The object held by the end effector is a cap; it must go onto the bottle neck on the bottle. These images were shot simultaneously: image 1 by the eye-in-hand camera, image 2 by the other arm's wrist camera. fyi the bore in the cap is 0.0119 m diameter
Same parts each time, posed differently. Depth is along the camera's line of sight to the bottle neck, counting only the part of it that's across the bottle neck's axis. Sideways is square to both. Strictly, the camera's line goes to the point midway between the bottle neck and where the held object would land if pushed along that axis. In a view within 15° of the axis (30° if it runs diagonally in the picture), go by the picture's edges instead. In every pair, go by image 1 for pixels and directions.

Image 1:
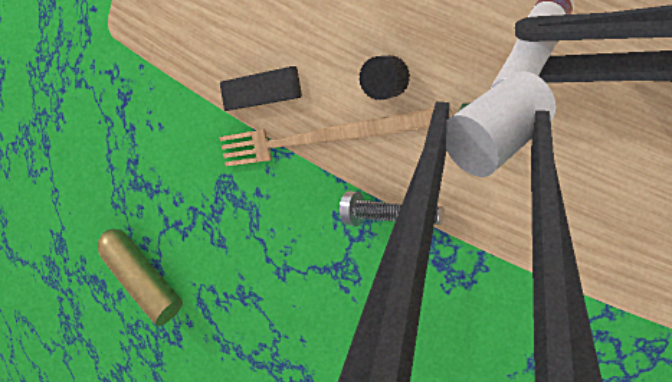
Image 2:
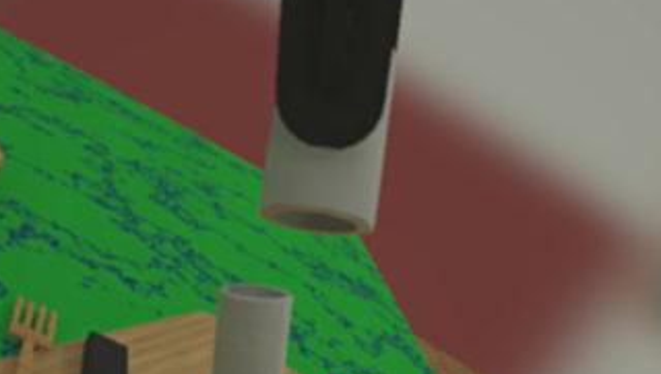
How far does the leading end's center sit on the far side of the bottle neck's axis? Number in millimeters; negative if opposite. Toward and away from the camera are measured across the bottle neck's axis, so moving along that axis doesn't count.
-11.0
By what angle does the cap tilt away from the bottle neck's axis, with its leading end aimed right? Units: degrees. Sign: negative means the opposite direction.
17
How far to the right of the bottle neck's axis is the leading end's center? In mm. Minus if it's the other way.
6.0
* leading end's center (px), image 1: (529, 99)

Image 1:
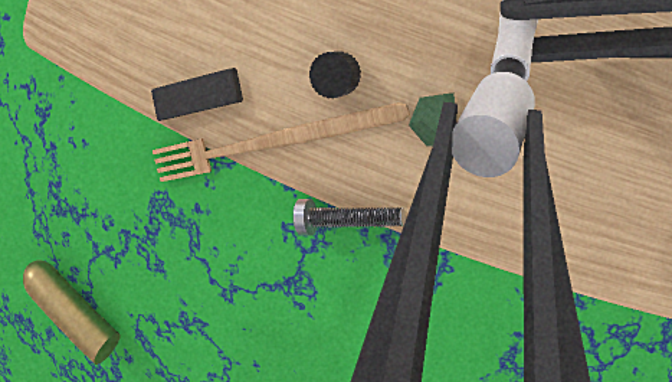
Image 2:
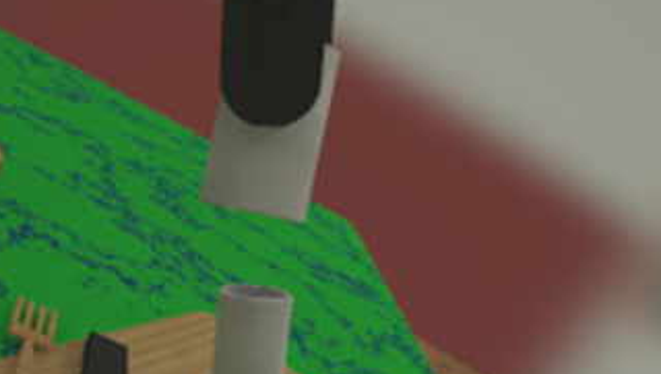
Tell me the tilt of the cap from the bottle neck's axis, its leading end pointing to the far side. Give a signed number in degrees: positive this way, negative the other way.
5
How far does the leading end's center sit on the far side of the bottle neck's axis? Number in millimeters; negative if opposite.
2.0
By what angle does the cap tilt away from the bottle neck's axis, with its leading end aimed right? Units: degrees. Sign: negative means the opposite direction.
6
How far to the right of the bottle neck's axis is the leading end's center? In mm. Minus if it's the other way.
-0.1
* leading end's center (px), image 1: (505, 99)
